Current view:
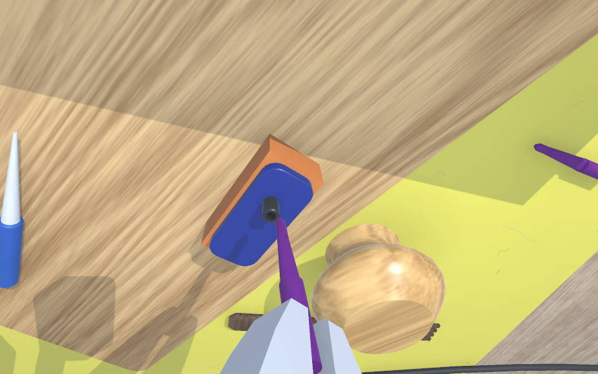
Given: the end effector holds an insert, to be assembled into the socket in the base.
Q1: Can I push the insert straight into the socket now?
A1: No. Swing the insert's rear end 5° to the left and 3° away from the viewer, pivoting on its leading end. Move the insert 3.3 mm to the left and 7.3 mm away from the viewer. Then slide it straight in.
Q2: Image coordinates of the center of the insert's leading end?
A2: (279, 219)
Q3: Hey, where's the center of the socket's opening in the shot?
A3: (270, 216)
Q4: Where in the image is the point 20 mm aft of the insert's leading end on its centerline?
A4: (286, 257)
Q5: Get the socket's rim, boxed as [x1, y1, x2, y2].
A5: [265, 212, 276, 220]
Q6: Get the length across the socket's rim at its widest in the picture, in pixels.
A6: 11
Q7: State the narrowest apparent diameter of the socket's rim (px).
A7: 8
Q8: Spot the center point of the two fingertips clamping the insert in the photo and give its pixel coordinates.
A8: (298, 321)
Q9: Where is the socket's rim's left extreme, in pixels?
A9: (265, 216)
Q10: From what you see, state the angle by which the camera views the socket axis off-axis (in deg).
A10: 39
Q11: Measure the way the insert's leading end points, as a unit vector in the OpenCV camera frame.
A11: [-0.16, -0.51, 0.85]
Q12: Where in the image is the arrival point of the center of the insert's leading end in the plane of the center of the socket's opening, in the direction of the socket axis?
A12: (278, 201)
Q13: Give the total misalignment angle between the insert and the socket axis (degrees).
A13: 6
